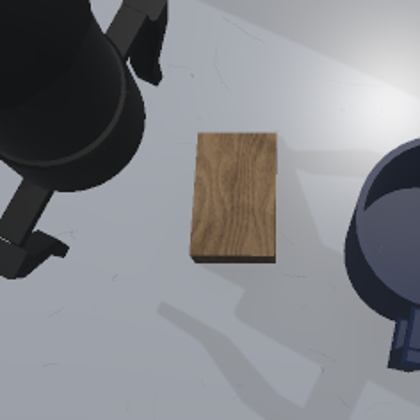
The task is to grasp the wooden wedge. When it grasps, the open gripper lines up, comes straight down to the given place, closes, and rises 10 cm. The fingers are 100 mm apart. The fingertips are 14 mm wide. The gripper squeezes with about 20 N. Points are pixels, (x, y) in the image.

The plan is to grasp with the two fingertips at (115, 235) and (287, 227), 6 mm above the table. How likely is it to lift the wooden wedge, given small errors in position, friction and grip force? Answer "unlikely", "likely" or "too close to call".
likely
